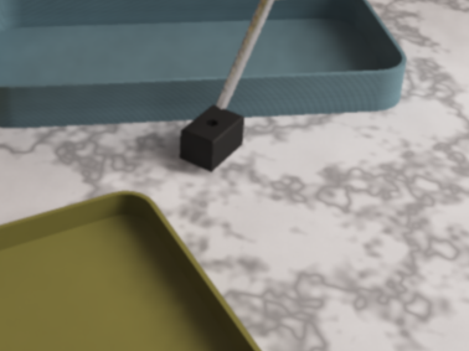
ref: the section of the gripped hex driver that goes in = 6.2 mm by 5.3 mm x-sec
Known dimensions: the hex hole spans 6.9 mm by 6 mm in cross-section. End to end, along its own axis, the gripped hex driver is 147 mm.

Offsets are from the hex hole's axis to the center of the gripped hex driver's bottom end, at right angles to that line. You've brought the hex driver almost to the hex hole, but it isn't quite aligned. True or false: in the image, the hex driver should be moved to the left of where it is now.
True
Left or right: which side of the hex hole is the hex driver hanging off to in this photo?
right
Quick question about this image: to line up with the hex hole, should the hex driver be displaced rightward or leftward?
It should be displaced leftward.
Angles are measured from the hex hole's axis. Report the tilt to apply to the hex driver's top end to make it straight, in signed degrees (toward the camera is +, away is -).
-9°
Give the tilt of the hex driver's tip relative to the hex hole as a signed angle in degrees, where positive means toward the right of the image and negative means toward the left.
-15°
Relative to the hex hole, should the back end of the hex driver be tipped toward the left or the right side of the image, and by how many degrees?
Toward the left side, 15 degrees
